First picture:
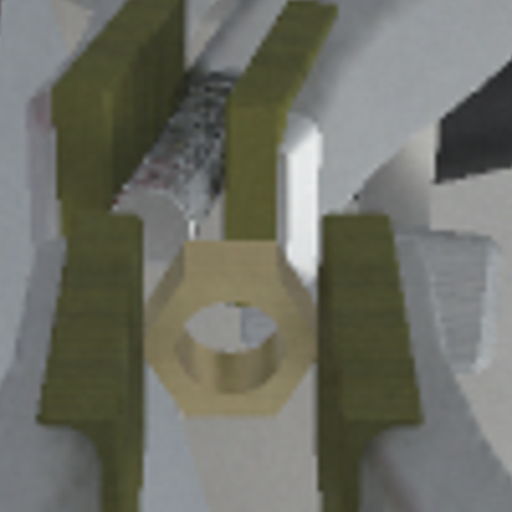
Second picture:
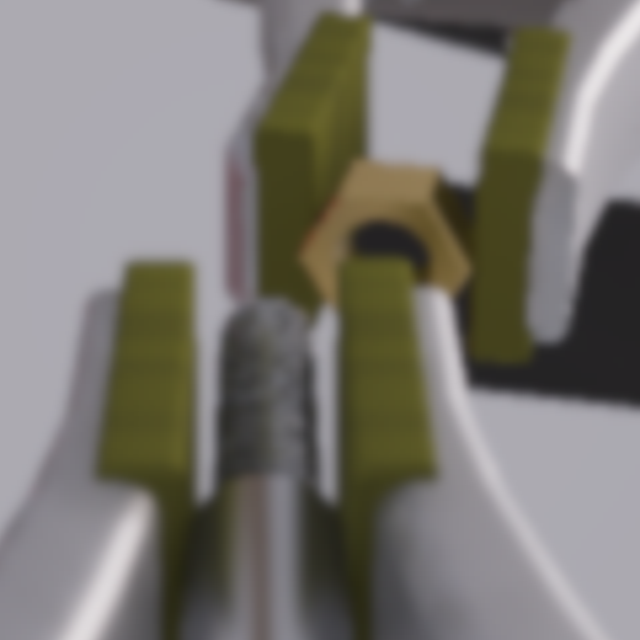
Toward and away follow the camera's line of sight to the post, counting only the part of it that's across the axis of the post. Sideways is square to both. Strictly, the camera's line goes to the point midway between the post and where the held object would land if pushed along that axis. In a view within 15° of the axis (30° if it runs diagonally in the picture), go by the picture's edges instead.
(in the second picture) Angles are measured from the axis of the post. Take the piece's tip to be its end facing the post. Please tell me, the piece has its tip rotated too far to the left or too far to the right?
Too far to the left.

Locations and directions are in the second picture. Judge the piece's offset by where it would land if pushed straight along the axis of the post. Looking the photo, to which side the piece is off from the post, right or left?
Right

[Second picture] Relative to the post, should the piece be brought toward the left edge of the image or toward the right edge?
It should be brought toward the left edge.
